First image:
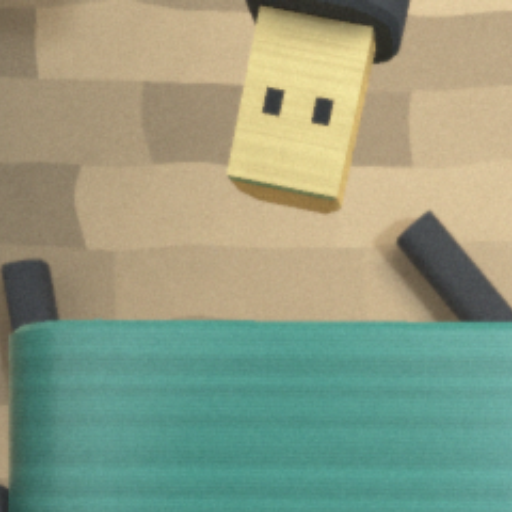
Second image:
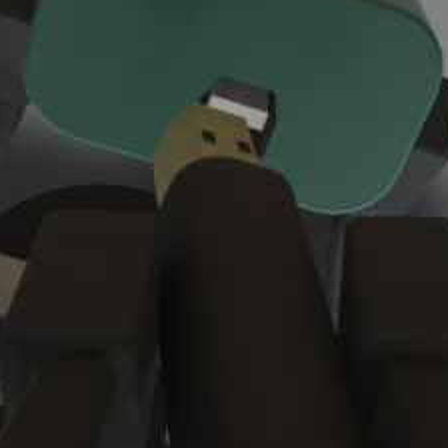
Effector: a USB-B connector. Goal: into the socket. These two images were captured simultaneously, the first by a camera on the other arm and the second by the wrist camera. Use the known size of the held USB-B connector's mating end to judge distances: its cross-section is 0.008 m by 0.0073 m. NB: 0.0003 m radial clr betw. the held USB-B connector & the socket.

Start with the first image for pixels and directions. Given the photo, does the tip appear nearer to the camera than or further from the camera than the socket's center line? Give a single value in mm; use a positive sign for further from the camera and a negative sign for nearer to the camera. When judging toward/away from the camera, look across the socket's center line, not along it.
1
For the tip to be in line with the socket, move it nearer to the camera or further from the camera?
nearer
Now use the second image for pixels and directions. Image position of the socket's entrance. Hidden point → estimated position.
(236,116)
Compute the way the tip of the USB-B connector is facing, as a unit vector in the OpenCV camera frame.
[-0.16, -0.64, 0.75]
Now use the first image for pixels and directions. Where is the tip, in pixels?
(287,199)
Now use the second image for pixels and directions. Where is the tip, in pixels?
(203,138)
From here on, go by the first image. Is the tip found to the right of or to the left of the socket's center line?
left
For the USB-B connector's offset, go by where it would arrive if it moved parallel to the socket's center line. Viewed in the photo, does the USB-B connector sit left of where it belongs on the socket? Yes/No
Yes
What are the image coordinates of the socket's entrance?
(333,338)
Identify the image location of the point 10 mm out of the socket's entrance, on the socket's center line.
(334,199)
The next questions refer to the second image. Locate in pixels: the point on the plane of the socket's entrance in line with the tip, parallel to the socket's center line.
(209,97)
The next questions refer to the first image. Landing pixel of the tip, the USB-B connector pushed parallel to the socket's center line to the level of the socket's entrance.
(286,339)
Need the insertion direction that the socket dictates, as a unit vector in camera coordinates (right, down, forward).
[-0.01, 1.00, 0.03]
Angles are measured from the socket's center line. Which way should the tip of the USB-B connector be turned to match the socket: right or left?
Right
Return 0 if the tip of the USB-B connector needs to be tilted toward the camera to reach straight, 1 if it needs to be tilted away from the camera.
0
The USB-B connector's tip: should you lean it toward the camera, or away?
toward
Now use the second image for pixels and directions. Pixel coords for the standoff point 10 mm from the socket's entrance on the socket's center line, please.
(234,157)
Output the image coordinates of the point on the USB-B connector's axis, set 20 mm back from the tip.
(231,276)
